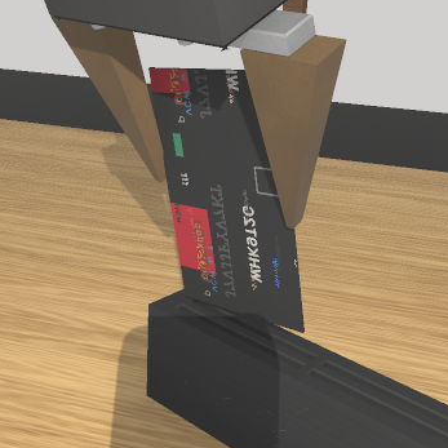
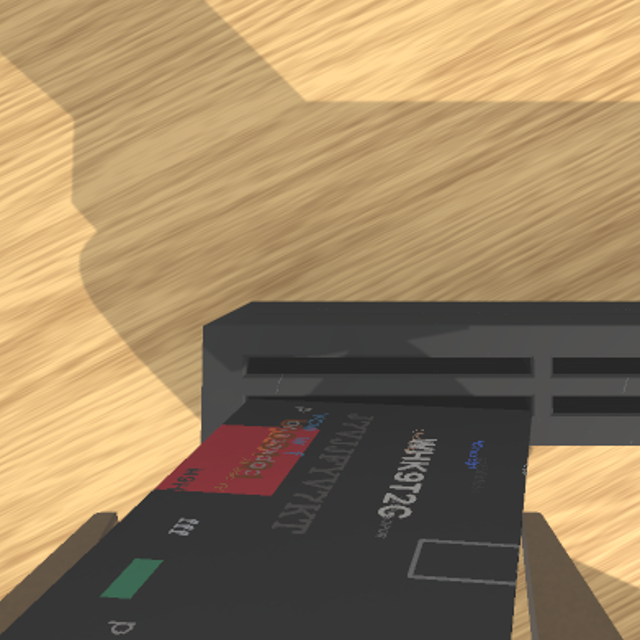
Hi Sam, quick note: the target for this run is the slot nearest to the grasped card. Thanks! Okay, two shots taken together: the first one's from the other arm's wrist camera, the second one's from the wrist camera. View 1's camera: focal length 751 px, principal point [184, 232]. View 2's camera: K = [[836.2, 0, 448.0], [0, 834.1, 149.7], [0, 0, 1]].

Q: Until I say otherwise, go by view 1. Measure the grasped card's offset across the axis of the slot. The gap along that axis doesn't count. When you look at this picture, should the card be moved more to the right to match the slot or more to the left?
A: left
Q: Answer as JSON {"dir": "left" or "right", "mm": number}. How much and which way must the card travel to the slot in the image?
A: {"dir": "left", "mm": 1.3}
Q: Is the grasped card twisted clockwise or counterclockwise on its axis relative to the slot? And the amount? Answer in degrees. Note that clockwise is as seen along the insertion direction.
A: 0°
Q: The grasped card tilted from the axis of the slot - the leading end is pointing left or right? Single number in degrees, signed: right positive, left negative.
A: 10
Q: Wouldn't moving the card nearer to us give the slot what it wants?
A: Yes
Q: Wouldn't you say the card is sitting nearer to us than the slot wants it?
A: No
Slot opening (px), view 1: [235, 333]
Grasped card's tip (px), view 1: [241, 313]
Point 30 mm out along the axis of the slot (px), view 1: [241, 256]
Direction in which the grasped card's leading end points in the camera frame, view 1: [0.14, 0.92, 0.37]
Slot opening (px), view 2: [388, 405]
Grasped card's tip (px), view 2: [387, 406]
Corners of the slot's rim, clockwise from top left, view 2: [244, 396], [531, 396], [531, 413], [244, 413]
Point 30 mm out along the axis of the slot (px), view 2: [374, 450]
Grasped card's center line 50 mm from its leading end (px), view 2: [307, 546]
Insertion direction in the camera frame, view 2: [0.00, 0.06, 1.00]
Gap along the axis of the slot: 7.8 mm
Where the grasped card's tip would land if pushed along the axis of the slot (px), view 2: [390, 396]
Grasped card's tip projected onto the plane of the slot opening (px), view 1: [239, 332]
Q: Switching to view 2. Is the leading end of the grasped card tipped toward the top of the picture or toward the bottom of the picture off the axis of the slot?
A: Up
